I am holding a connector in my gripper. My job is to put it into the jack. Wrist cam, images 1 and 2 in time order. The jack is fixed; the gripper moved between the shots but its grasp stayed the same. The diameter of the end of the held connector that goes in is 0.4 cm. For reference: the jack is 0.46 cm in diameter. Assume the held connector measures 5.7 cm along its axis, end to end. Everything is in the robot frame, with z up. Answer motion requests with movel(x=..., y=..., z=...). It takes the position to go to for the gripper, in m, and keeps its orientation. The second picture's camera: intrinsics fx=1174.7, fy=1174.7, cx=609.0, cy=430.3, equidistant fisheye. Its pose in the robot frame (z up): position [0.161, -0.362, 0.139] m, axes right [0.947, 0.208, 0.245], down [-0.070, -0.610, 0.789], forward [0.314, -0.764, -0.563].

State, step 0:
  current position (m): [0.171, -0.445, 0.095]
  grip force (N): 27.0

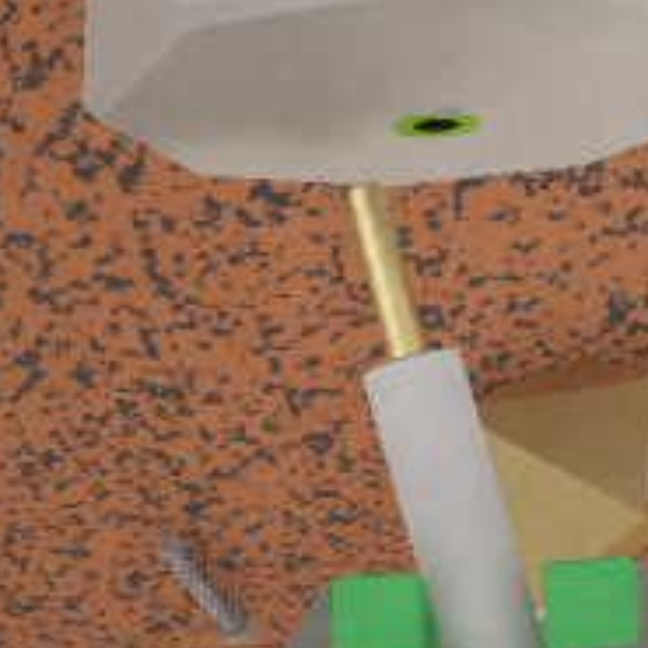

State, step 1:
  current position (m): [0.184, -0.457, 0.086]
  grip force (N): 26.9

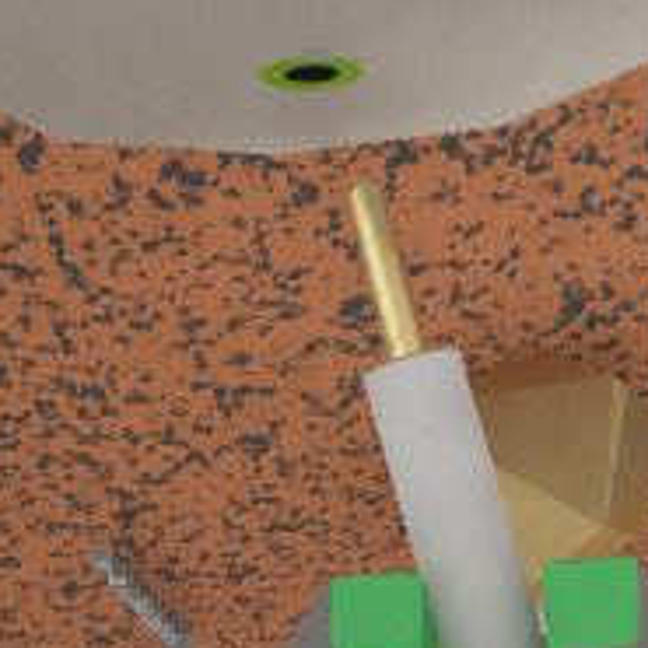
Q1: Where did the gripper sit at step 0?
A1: [0.171, -0.445, 0.095]
